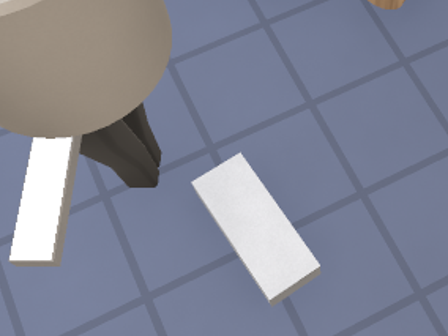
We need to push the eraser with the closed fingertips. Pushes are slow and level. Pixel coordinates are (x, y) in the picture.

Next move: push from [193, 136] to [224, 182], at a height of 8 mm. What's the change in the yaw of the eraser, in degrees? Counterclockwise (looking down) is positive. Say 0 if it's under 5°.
0
